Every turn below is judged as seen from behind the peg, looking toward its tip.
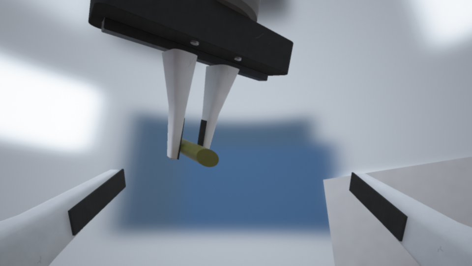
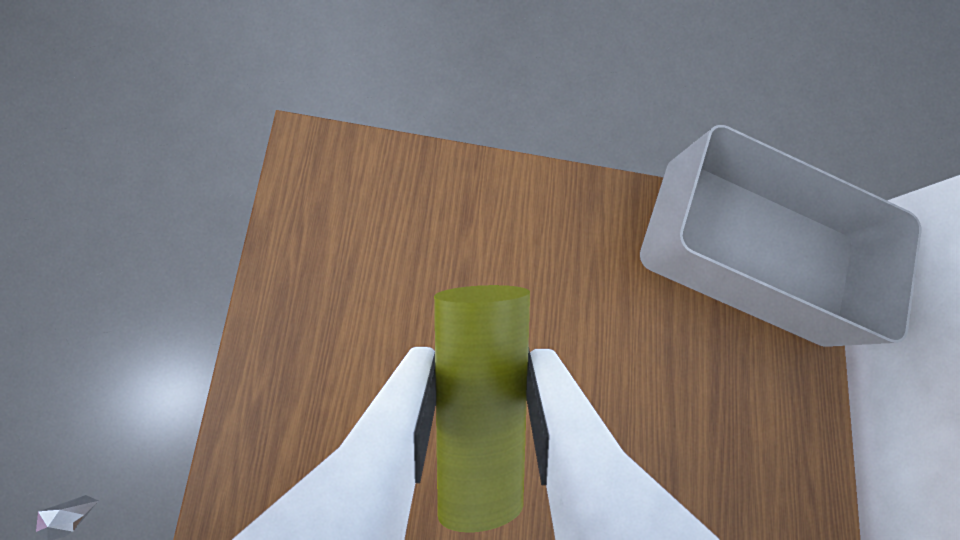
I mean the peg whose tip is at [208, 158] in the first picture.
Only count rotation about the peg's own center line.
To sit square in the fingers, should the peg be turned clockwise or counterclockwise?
clockwise
